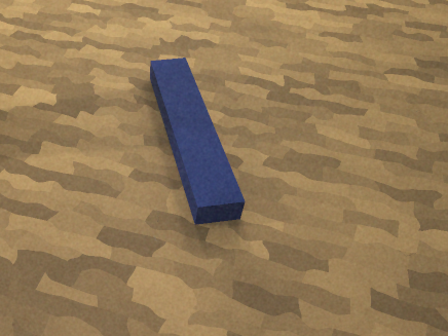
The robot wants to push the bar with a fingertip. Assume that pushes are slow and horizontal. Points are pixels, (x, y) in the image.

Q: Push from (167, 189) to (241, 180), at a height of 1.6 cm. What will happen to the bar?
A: It slides, and turns counterclockwise by about 25° (seen from above).
